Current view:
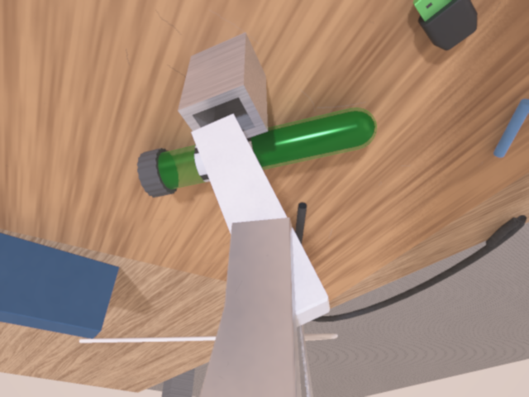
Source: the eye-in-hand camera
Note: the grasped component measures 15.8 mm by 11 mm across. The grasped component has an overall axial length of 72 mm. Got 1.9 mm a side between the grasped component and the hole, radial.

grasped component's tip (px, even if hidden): (216, 132)
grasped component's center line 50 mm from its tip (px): (268, 246)
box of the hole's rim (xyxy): [191, 97, 255, 142]
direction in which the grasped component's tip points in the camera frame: [-0.36, -0.74, 0.57]
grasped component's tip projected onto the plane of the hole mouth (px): (218, 115)
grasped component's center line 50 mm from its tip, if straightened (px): (203, 252)
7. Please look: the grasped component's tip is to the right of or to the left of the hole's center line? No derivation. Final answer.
left
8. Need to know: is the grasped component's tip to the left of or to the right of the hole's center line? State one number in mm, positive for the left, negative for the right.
+2.3
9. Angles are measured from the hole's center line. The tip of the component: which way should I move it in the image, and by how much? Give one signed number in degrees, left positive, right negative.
-20.7°
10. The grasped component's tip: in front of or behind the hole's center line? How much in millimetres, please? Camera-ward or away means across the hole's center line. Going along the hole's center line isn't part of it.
in front, 2.1 mm
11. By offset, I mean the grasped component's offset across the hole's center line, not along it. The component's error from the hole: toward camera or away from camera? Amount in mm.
Toward camera, 2.1 mm.
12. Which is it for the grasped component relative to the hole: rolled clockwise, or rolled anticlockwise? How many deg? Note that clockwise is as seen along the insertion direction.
clockwise, 10.2 degrees
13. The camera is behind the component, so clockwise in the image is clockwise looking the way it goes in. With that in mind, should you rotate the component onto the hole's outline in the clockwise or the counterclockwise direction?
Rotate it in the counterclockwise direction.
